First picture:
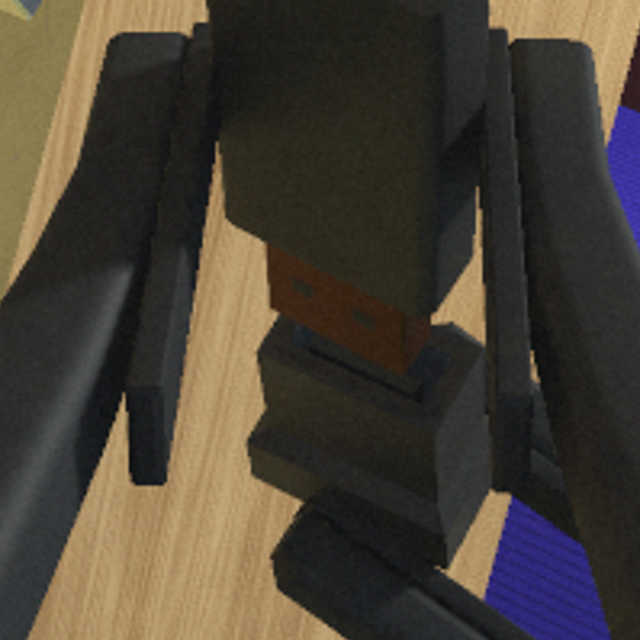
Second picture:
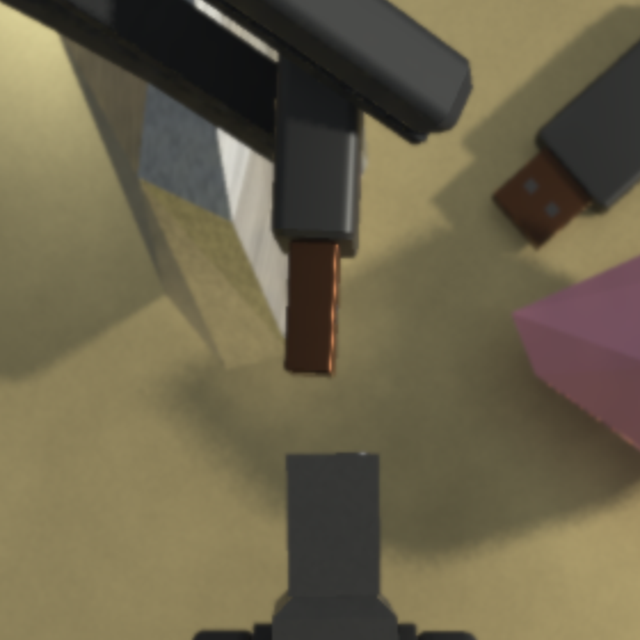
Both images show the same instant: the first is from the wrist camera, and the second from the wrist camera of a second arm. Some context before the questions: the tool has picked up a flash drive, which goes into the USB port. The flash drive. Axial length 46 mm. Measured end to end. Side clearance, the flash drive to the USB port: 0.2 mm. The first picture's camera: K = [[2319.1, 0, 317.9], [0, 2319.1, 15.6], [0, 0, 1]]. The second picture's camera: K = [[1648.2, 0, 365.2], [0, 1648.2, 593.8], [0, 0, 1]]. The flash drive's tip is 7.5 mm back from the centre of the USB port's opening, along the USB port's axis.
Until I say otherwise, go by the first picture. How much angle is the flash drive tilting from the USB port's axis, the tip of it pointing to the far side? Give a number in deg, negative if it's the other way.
-2

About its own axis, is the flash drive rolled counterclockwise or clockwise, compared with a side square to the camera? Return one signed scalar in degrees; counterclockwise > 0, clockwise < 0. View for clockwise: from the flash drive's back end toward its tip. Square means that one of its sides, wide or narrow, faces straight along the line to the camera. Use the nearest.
-31

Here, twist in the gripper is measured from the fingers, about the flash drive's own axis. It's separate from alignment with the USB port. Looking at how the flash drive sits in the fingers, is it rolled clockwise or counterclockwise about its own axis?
clockwise

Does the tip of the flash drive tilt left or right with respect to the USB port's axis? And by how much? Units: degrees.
left, 2 degrees

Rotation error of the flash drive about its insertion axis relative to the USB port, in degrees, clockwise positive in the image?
+3

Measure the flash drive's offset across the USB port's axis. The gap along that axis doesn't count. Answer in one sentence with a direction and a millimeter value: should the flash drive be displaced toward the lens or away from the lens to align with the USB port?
It should be displaced 1.4 mm away from the lens.

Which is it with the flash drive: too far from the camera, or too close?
Too close to the camera, 1.4 mm.
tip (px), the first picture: (349, 321)
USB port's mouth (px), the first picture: (369, 349)
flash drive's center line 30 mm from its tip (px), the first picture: (346, 86)
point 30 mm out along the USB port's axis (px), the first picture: (353, 145)
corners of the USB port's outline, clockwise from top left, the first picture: (316, 295), (452, 356), (424, 406), (287, 342)
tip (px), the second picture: (310, 374)
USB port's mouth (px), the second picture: (331, 453)
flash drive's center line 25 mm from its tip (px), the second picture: (322, 107)
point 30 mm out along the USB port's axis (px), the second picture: (327, 134)
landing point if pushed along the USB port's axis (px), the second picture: (311, 453)
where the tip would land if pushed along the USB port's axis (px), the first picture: (353, 366)
